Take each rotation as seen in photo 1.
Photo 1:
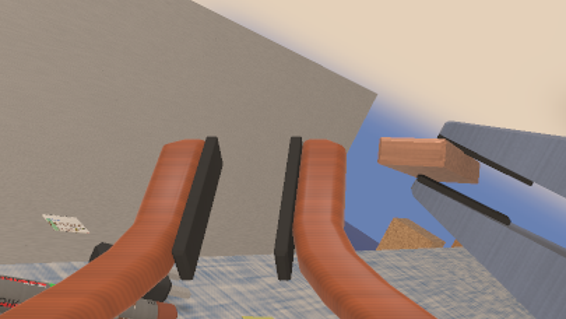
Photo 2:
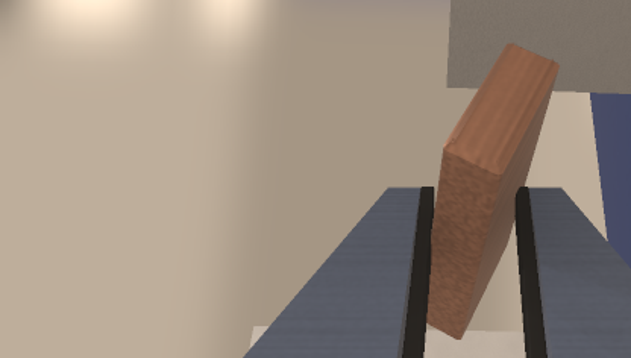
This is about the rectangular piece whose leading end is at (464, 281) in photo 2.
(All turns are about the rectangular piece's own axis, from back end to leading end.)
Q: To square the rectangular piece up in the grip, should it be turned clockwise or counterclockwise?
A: clockwise
